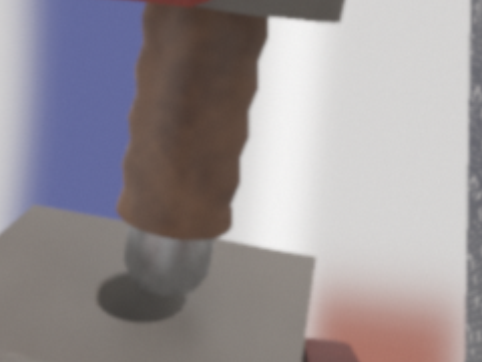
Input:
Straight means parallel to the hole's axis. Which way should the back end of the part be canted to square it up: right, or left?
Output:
It should be canted left.
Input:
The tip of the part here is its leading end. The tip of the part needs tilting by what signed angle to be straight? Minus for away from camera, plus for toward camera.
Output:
-4°
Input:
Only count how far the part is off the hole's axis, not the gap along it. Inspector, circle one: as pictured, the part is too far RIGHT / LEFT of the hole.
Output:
Right
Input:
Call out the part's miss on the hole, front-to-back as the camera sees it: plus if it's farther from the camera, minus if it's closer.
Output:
-1 mm
